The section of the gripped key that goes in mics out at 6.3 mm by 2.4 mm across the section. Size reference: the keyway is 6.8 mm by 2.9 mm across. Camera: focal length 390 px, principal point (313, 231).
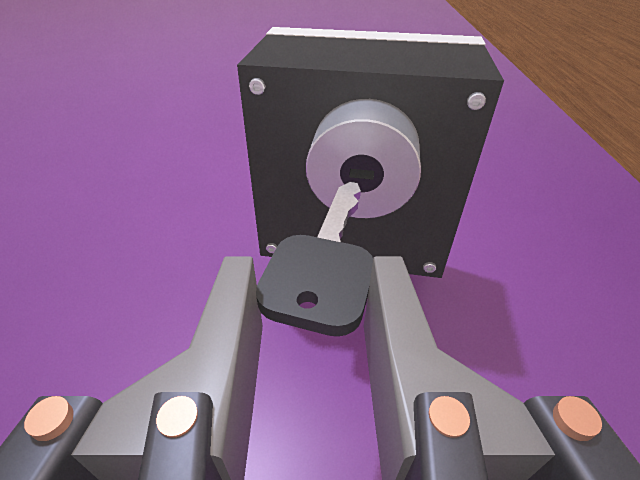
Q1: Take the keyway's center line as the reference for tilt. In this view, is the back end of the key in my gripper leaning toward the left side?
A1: Yes

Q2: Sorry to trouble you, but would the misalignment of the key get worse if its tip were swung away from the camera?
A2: No

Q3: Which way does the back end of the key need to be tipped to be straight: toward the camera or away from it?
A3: The back end needs to be tipped toward the camera.

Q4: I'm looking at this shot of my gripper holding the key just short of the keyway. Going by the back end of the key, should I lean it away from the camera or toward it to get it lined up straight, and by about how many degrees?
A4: Toward the camera, 3°

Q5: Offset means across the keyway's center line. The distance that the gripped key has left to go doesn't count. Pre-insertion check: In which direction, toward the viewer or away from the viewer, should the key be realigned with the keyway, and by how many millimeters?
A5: Away from the viewer, 2.2 mm

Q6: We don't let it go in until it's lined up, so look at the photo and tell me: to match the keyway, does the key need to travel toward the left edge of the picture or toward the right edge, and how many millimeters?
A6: Toward the right edge, 1.7 mm

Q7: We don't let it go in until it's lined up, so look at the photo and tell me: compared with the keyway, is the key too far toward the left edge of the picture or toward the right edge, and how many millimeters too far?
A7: Toward the left edge, 1.7 mm

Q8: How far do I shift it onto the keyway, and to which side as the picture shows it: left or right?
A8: 1.7 mm to the right
